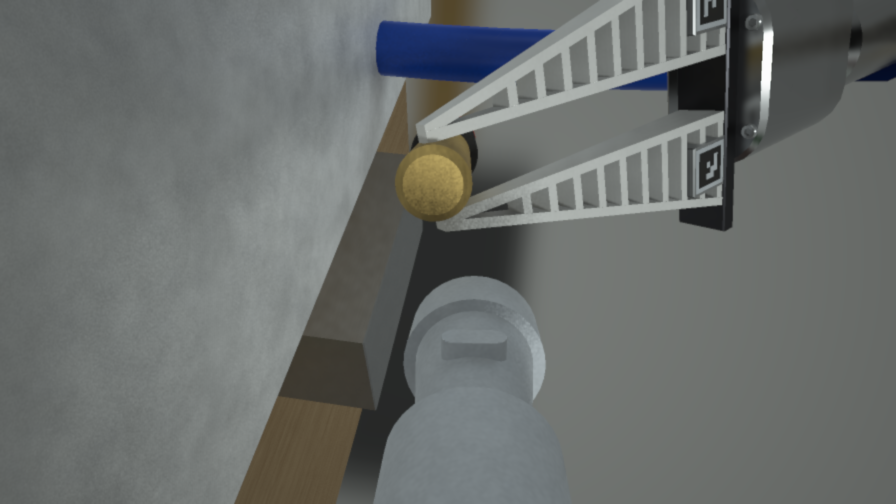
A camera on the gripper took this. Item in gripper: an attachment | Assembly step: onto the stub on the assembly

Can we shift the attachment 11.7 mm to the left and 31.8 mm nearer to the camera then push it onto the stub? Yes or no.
Yes. It's already straight, so go ahead.

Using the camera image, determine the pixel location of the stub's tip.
(433, 185)

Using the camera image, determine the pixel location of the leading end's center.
(474, 334)

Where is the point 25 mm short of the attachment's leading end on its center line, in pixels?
(473, 394)

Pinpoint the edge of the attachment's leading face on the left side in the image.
(412, 329)

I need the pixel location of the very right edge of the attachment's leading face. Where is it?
(536, 340)

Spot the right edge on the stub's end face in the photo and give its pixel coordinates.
(463, 187)

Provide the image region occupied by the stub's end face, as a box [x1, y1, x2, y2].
[402, 154, 463, 214]

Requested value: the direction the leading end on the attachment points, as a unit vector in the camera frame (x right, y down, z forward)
[0.05, -0.27, 0.96]

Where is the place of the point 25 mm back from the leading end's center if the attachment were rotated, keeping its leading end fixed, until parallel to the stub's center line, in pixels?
(476, 396)

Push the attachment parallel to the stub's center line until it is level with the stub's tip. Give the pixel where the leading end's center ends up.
(473, 318)
